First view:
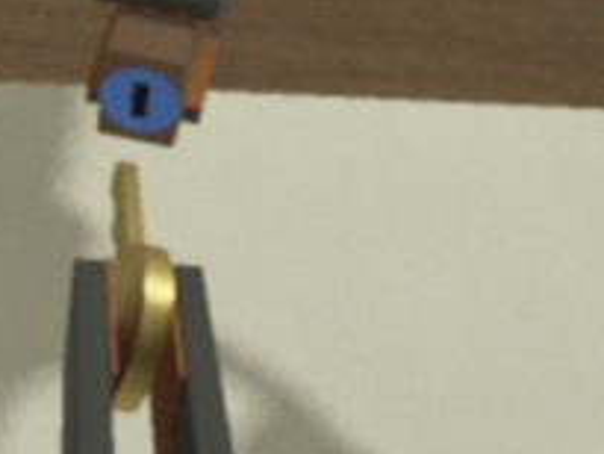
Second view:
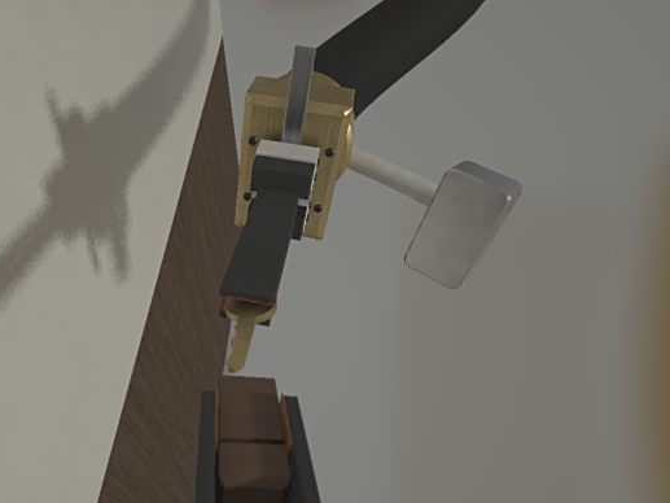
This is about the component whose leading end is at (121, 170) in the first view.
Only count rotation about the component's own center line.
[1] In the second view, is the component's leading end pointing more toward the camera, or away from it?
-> toward

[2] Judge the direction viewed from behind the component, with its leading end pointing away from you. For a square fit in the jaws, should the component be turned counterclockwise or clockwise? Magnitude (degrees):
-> counterclockwise, 12 deg
